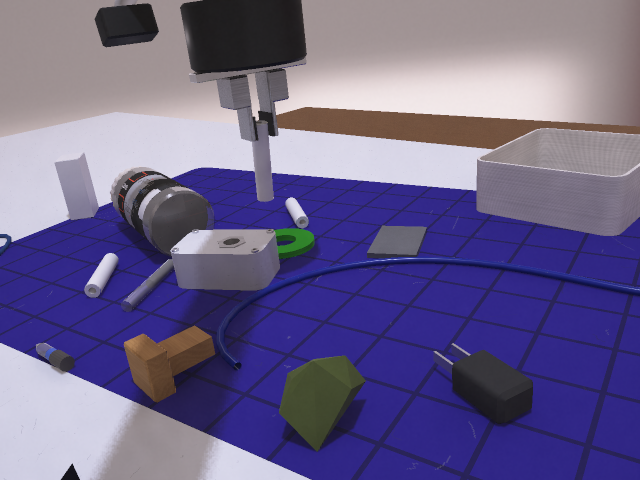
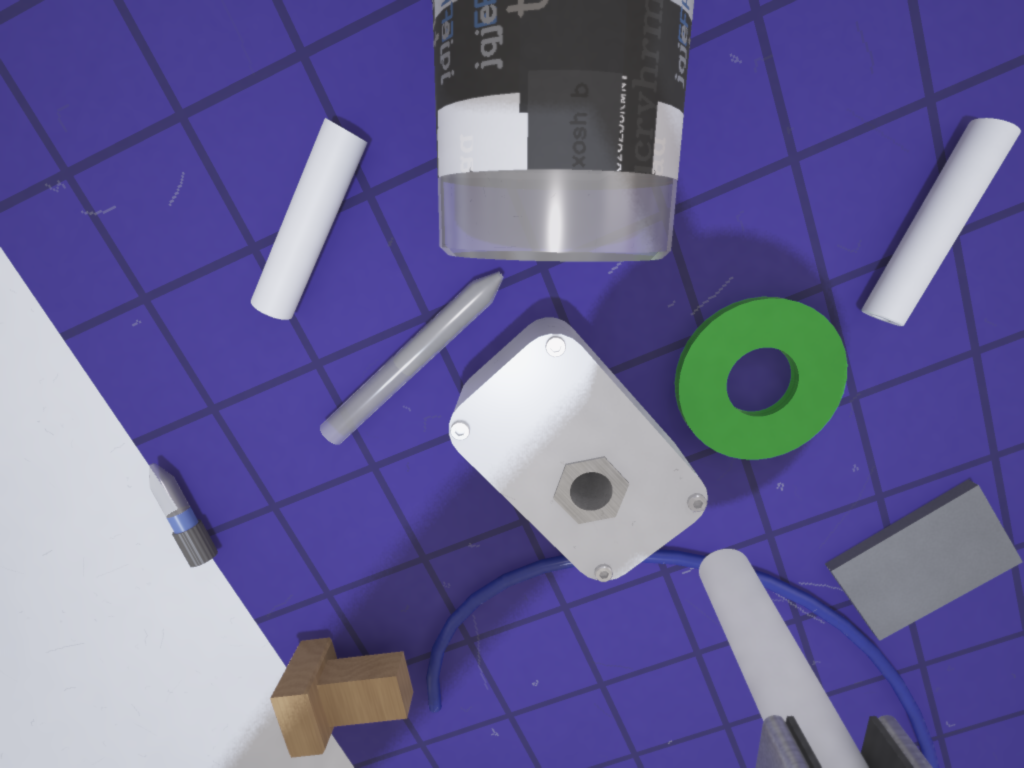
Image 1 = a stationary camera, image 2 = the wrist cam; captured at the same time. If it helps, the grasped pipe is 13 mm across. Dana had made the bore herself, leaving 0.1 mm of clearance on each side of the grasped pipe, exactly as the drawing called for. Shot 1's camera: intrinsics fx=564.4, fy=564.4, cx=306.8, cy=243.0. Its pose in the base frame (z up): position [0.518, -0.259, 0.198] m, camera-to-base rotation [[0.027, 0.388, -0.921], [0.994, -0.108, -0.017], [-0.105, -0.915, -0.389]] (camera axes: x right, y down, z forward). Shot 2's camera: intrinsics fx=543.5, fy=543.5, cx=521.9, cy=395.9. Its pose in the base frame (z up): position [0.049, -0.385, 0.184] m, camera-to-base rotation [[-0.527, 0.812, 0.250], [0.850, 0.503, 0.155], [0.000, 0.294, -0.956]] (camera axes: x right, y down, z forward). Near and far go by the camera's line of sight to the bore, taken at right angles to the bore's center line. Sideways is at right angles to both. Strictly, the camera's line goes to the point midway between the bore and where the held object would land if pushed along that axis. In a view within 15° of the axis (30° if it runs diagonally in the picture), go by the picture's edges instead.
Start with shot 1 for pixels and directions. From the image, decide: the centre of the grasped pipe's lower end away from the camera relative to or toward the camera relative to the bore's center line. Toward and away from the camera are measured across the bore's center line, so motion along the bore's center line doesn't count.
Away
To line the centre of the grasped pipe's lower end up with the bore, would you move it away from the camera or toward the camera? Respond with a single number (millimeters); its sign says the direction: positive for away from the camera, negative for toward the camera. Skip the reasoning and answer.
-6.4
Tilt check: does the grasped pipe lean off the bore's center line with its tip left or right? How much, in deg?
Left, 2°
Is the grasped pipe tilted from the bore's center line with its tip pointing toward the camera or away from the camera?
Away
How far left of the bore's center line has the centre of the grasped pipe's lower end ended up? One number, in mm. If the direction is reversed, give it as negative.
-31.7
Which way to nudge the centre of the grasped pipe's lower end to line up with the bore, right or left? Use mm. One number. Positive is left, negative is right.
31.7
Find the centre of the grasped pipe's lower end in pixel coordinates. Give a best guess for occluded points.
(265, 198)
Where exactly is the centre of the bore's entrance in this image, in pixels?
(231, 241)
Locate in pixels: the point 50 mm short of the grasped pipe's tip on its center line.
(260, 136)
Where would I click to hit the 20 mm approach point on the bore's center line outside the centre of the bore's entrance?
(227, 218)
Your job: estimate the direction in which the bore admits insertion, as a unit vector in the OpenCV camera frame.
[0.11, 0.92, 0.39]
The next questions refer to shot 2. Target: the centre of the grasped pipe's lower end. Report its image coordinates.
(724, 569)
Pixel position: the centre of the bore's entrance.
(591, 491)
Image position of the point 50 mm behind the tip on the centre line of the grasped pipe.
(821, 761)
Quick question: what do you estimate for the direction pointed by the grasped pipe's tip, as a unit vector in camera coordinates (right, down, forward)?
[0.00, -0.39, 0.92]
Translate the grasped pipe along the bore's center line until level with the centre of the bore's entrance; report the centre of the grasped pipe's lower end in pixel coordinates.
(690, 513)
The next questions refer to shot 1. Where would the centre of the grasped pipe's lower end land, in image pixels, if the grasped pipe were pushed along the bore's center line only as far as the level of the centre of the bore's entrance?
(270, 232)
